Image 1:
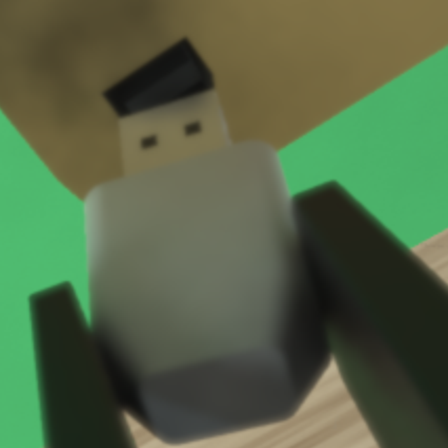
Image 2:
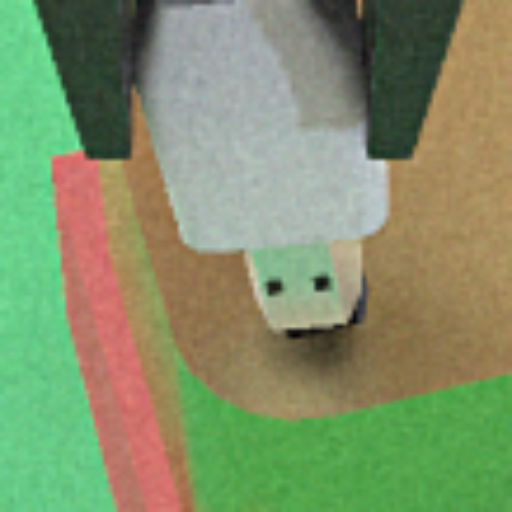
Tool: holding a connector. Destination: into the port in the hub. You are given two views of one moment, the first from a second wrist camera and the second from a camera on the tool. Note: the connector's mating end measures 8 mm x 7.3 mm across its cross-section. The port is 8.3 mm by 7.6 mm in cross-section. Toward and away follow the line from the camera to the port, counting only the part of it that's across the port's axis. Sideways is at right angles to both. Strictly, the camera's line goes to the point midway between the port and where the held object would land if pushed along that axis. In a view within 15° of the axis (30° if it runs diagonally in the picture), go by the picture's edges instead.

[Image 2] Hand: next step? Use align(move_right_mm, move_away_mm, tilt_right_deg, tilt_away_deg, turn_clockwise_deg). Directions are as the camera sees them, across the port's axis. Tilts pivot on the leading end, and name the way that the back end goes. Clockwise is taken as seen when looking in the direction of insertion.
align(0.4, 2.3, 8, -3, -15)
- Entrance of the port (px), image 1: [165, 95]
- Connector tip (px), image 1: [177, 139]
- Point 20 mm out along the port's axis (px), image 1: [227, 216]
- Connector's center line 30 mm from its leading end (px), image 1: [210, 345]
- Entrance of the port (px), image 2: [314, 291]
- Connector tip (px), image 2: [309, 290]
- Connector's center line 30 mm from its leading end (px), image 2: [242, 25]
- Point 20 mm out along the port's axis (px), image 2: [315, 138]
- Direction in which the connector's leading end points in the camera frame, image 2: [0.17, 0.55, 0.82]
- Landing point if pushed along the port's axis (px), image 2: [309, 315]
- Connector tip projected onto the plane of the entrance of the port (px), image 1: [167, 118]
